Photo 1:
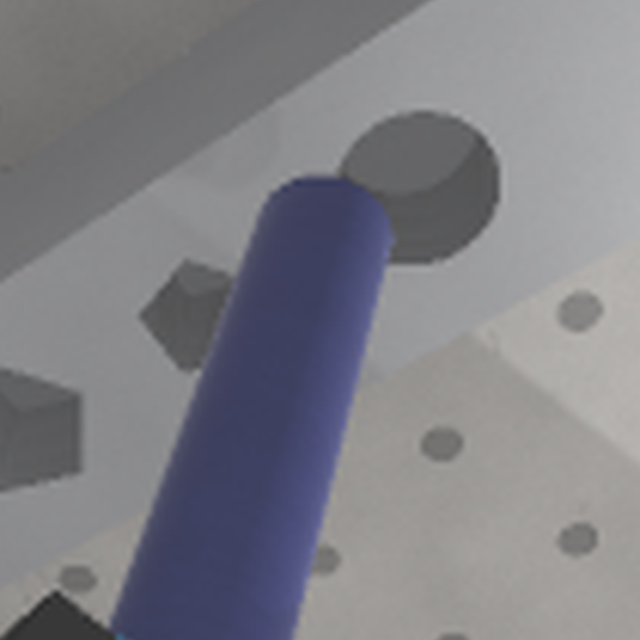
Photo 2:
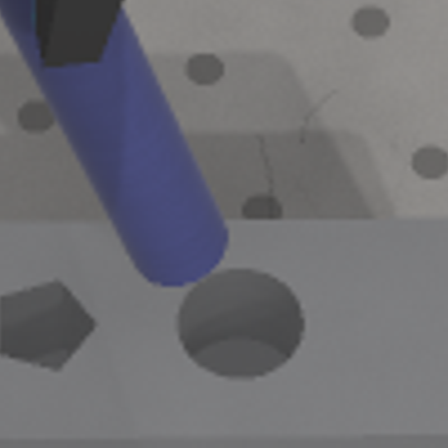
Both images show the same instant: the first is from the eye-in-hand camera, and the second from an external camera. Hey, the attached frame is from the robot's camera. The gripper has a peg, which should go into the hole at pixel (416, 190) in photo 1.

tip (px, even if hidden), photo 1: [325, 229]
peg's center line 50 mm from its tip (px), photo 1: [233, 529]
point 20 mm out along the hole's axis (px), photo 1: [432, 265]
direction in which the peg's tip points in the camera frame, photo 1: [0.27, -0.66, 0.70]
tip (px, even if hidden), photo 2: [180, 246]
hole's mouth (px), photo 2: [240, 323]
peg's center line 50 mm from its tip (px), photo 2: [91, 68]
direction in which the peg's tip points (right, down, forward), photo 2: [0.24, 0.40, 0.89]
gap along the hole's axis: 12 mm
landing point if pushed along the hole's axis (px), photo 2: [181, 286]
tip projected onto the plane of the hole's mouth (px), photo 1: [321, 187]

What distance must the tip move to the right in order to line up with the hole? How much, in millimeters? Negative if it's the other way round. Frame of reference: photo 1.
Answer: 11

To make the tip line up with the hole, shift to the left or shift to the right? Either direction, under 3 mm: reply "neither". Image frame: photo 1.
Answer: right

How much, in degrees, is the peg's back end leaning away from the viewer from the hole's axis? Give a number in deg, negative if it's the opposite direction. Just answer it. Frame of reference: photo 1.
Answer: 6

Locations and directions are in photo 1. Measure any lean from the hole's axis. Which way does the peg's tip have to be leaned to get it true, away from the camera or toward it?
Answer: Away

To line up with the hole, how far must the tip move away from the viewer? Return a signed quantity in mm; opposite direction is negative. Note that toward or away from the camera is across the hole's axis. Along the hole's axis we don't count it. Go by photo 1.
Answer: 3

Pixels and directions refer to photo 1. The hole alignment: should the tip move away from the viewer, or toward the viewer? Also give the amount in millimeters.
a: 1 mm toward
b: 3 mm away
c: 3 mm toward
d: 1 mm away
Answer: b

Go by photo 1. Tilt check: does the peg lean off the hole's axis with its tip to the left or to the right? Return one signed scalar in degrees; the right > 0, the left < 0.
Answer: 13

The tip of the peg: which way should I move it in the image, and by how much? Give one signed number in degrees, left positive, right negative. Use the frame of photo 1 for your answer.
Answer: 13°

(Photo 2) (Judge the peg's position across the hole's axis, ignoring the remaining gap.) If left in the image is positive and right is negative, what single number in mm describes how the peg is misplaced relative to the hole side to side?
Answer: +9 mm

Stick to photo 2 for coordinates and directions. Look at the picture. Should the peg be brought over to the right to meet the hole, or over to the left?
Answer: right

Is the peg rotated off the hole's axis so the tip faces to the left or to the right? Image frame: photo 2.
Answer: right

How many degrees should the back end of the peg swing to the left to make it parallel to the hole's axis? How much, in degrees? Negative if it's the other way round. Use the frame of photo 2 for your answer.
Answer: -14
